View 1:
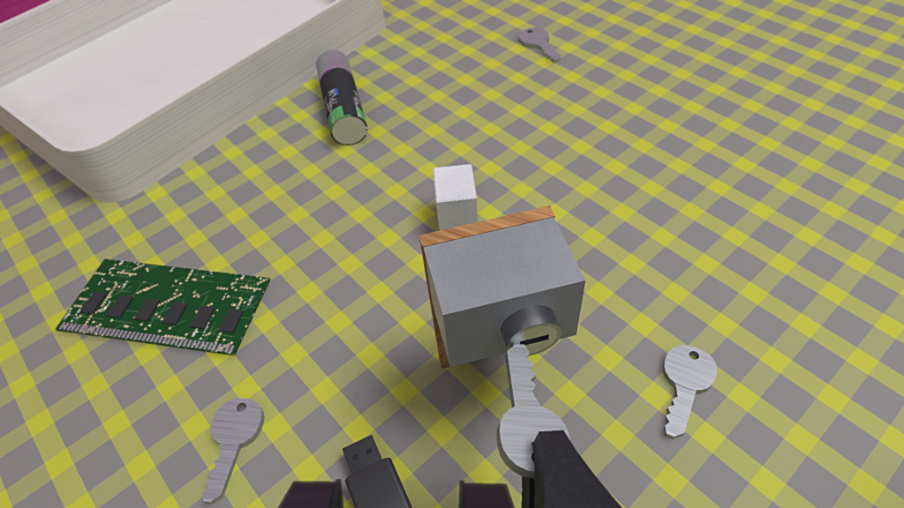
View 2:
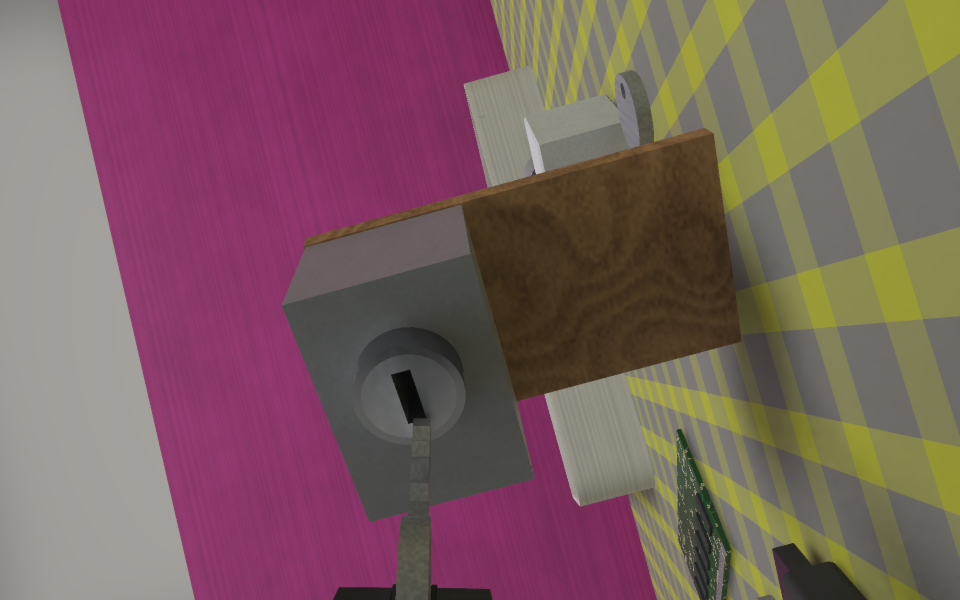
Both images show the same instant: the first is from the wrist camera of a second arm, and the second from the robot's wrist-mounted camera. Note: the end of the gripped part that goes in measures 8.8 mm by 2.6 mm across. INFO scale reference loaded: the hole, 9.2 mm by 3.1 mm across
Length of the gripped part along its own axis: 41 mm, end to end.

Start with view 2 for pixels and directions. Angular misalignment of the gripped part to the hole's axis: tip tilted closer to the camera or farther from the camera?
Closer
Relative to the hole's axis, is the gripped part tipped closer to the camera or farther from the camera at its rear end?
Farther
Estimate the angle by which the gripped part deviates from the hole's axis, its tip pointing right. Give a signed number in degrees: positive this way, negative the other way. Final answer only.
2
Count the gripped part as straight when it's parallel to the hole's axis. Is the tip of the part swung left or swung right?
It's swung right.
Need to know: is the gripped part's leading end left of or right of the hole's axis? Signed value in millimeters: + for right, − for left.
2.1
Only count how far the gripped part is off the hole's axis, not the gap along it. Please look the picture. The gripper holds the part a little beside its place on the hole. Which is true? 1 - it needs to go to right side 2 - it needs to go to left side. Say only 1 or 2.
2
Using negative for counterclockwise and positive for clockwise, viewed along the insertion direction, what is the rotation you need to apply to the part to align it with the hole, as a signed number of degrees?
-15°
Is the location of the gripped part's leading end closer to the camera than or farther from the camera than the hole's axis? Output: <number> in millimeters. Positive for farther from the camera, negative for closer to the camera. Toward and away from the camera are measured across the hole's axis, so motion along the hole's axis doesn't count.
4.7
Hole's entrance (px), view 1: (534, 340)
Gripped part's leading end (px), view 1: (518, 346)
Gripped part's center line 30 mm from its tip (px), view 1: (532, 436)
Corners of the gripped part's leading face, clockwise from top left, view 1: (515, 343), (524, 344), (521, 349), (513, 348)
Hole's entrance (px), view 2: (409, 397)
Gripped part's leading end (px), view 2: (422, 424)
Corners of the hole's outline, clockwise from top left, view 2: (390, 374), (410, 369), (427, 418), (408, 423)
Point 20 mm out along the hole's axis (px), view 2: (407, 474)
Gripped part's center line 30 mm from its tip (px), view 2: (415, 594)
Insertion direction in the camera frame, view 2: [-0.07, -0.39, 0.92]
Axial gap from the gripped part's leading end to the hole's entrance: 0.5 mm
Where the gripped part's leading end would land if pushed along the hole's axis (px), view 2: (422, 423)
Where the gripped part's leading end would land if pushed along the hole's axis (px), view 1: (518, 345)
